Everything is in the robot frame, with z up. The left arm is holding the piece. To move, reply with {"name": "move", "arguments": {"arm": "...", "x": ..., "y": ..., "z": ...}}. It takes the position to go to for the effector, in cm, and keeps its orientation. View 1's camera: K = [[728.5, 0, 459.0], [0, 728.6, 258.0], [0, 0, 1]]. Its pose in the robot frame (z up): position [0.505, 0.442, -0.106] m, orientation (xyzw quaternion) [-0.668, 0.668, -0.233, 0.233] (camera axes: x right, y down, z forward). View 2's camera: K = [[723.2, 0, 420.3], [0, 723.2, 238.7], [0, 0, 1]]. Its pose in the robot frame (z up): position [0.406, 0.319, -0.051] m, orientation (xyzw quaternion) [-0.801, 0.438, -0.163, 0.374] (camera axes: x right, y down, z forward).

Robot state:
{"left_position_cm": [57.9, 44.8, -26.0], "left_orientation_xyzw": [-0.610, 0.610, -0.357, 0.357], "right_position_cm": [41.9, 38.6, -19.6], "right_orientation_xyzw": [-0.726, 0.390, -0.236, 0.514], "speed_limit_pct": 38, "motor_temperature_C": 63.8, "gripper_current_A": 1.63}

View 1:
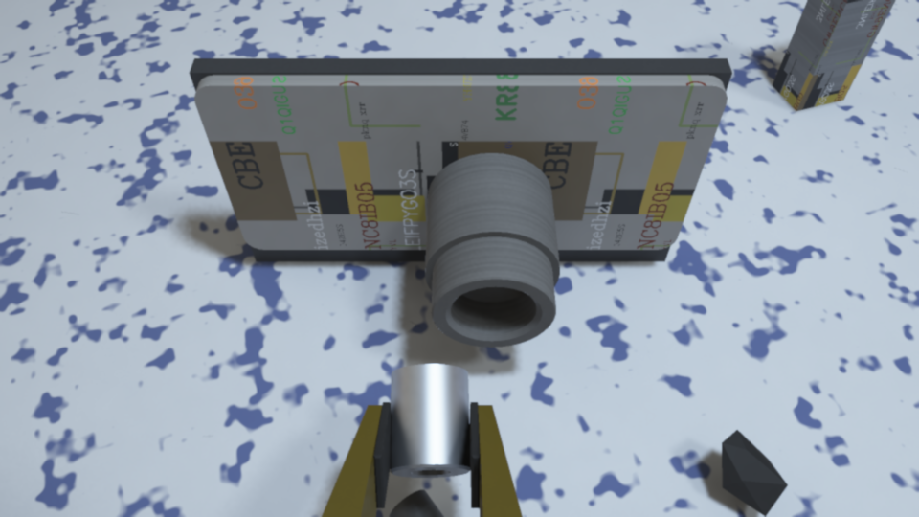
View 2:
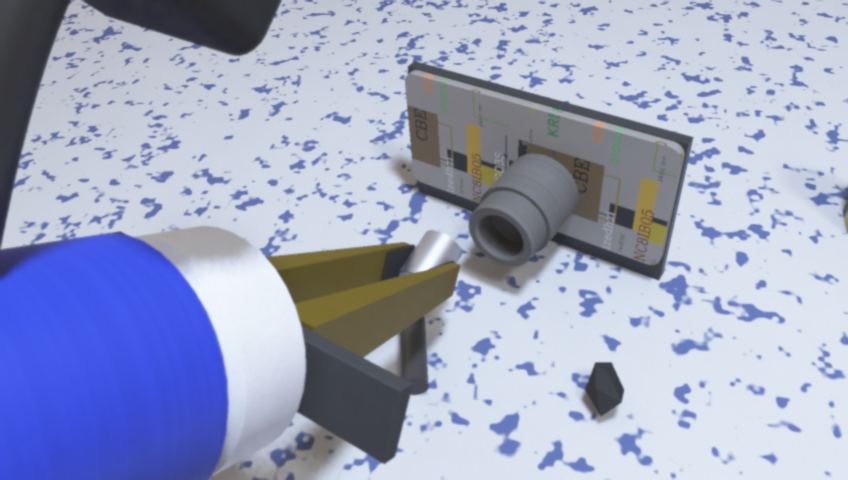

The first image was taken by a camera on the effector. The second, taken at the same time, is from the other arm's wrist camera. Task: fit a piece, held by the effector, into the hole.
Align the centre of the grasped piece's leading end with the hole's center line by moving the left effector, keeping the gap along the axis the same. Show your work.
Now at [57.9, 44.8, -26.0]
Move by [0.0, -1.6, -0.5]
x: 57.9 + 0.0 = 57.9
y: 44.8 - 1.6 = 43.2
z: -26.0 - 0.5 = -26.5
So: {"name": "move", "arguments": {"arm": "left", "x": 57.9, "y": 43.2, "z": -26.5}}
